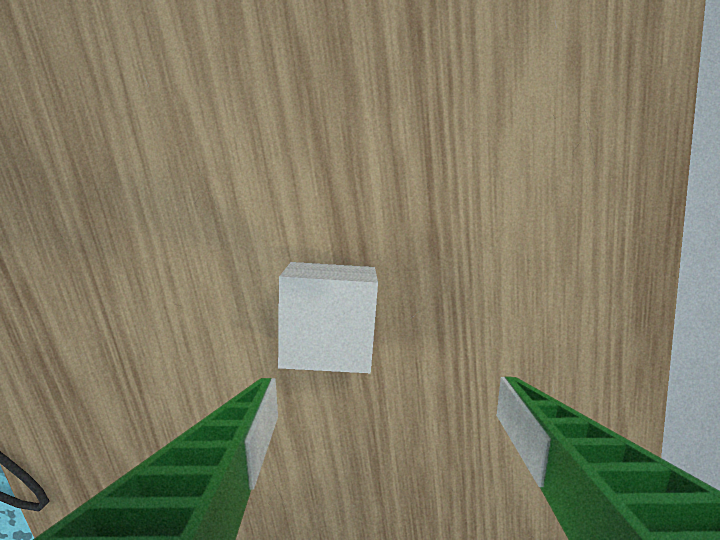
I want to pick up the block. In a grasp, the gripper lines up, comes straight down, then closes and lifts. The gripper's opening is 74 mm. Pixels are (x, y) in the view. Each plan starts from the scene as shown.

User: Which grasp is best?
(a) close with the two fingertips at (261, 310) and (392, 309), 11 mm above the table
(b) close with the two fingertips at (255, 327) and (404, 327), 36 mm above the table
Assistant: (a)

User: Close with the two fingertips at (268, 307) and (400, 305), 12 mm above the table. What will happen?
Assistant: It's held firmly, and lifts cleanly.

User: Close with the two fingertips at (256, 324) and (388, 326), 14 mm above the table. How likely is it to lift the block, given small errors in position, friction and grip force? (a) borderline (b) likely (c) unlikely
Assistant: b

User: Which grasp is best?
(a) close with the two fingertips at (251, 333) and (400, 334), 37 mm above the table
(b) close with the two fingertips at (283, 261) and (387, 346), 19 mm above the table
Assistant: (b)

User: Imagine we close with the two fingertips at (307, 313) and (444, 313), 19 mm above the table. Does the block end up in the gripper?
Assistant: No.

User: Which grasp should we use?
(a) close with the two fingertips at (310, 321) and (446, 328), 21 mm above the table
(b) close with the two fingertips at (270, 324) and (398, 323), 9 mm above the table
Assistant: (b)
